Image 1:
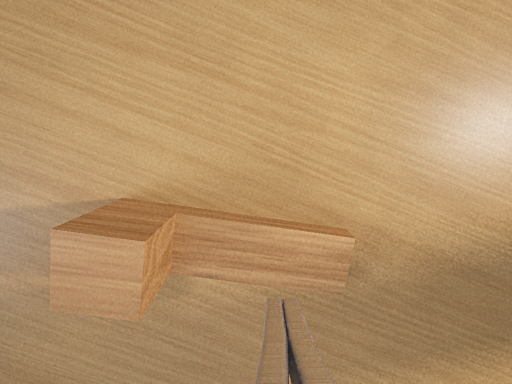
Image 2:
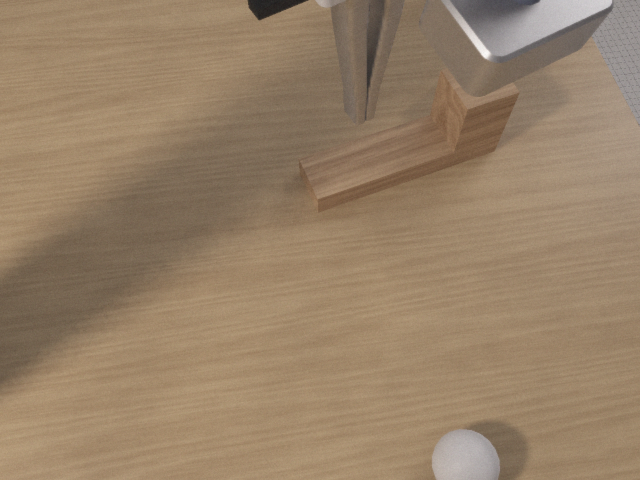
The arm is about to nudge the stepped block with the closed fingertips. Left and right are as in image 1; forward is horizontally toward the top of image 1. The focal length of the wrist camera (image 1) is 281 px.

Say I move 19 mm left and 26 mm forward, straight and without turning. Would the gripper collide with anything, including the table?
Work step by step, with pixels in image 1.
Path of the gripper's tip: [282, 314] to [236, 258]
Height above the table: 52 mm to 52 mm
Nothing is in the way.
Answer: No

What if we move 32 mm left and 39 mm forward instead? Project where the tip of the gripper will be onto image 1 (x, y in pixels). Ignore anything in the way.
[205, 226]

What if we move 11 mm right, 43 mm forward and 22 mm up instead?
[323, 236]
